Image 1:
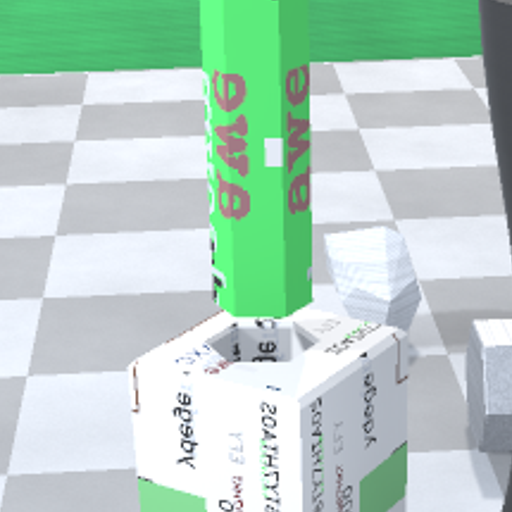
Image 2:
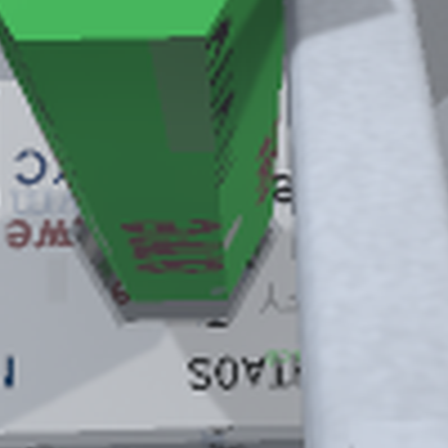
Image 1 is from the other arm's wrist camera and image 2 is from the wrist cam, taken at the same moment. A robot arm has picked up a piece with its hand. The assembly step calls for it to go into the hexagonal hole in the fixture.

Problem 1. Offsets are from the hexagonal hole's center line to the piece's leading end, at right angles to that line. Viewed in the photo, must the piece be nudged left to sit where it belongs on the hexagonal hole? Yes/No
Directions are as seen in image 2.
Yes

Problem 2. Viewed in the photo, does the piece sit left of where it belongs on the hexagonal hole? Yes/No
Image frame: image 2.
No

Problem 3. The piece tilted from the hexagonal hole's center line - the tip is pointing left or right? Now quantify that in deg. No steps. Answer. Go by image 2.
0 degrees

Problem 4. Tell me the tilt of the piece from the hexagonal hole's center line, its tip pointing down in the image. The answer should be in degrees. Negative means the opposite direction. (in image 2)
0
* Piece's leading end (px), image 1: (263, 301)
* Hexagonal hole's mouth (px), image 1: (262, 341)
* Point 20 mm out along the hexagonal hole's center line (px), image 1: (257, 236)
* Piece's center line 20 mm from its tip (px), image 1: (259, 194)
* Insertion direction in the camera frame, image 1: [0.02, 0.87, 0.49]
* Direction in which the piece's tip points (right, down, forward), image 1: [0.01, 0.87, 0.49]
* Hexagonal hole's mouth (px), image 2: (173, 232)
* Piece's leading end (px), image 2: (178, 219)
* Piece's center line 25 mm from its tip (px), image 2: (167, 165)
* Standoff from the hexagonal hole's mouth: 7 mm
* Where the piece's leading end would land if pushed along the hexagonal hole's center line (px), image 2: (182, 232)
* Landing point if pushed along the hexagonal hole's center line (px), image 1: (264, 339)

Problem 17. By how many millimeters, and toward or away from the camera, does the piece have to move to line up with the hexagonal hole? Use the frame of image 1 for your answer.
1 mm toward the camera.
